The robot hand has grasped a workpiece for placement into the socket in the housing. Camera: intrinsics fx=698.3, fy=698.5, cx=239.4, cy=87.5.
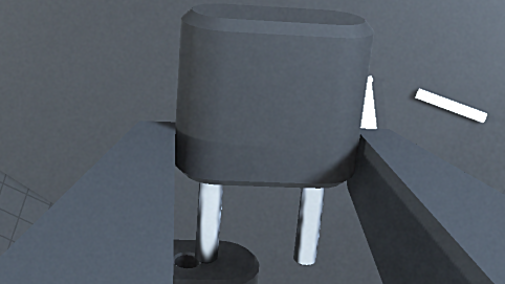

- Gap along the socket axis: 0 mm
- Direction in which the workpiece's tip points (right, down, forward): [-0.08, 0.95, 0.31]
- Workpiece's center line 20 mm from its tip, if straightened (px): (263, 164)
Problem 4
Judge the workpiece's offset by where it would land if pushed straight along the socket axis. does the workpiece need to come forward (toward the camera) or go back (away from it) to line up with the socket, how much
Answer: forward, 1 mm
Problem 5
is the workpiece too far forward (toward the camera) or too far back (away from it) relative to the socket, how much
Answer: too far back, 1 mm
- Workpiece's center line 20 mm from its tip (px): (264, 164)
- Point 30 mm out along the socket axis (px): (140, 110)
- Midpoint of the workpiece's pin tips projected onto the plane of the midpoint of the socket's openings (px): (255, 260)
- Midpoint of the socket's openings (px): (136, 259)
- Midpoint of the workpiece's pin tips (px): (255, 259)
